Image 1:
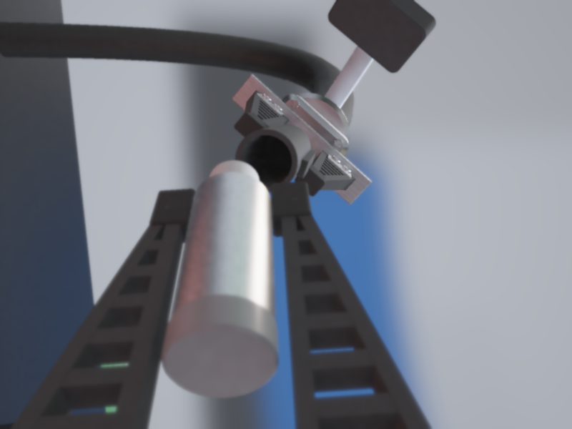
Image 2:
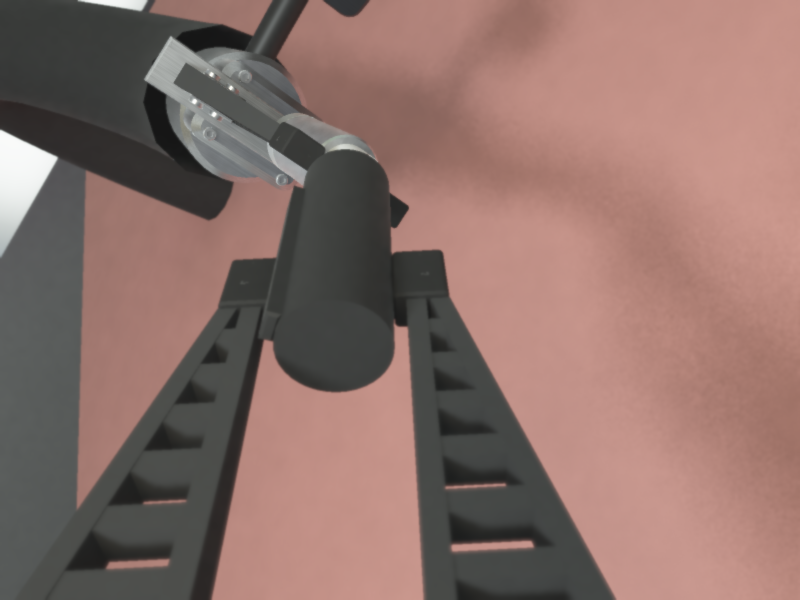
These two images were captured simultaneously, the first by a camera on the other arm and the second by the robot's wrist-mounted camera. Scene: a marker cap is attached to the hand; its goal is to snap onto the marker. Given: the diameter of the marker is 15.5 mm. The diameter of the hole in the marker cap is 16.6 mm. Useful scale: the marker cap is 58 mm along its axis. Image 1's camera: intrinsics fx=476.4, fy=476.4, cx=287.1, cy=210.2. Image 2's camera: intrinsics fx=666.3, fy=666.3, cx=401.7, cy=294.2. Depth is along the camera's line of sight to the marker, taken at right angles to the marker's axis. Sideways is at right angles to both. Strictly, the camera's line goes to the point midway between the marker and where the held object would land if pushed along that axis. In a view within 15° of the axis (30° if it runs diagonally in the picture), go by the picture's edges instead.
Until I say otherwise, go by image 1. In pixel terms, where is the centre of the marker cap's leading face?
[266, 161]
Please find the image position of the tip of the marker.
[235, 169]
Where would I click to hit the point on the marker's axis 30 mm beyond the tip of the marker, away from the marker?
[238, 124]
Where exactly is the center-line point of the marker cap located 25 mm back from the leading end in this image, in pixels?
[277, 154]
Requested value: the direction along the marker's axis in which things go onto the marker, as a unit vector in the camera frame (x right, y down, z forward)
[0.05, 0.58, -0.81]
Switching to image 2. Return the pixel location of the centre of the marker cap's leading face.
[346, 188]
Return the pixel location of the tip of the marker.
[368, 185]
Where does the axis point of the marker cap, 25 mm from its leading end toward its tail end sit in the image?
[342, 244]
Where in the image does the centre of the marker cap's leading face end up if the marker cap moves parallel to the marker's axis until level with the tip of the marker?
[333, 179]
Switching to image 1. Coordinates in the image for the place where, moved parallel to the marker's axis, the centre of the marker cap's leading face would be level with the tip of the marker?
[266, 178]
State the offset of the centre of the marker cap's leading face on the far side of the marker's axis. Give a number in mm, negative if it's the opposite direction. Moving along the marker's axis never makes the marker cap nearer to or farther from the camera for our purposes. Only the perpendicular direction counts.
3
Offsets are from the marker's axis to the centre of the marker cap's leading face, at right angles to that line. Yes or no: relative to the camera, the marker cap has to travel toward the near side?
Yes
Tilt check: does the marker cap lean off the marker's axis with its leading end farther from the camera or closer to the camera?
Closer
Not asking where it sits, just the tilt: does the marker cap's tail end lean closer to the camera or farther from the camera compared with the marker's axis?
Farther
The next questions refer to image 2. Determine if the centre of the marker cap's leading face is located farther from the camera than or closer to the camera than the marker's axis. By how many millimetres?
9 mm closer
